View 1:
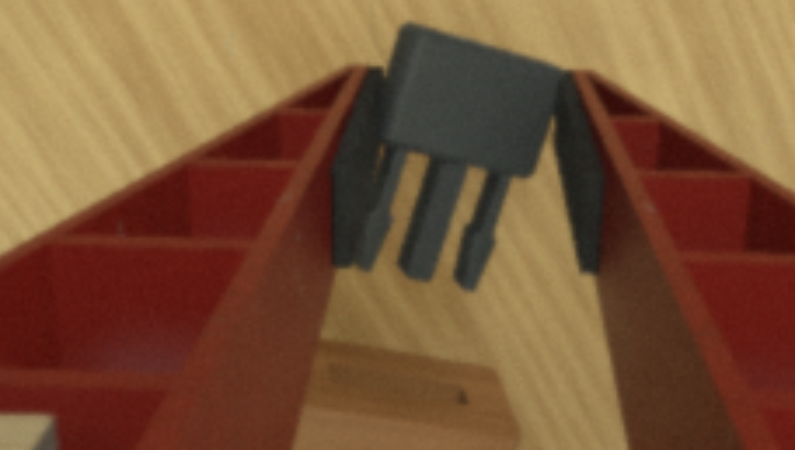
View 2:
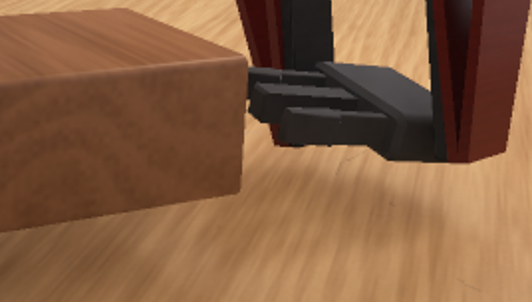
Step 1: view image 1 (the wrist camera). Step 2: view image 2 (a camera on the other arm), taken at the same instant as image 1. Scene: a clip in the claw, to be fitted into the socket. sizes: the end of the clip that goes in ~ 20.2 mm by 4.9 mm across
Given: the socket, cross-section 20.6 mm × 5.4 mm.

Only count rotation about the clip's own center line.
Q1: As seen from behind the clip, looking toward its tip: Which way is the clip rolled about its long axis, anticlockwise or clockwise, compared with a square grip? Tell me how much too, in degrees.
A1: 22° anticlockwise

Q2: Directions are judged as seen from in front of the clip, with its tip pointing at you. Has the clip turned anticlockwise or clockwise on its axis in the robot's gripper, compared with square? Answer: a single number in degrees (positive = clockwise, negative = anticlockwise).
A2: 22
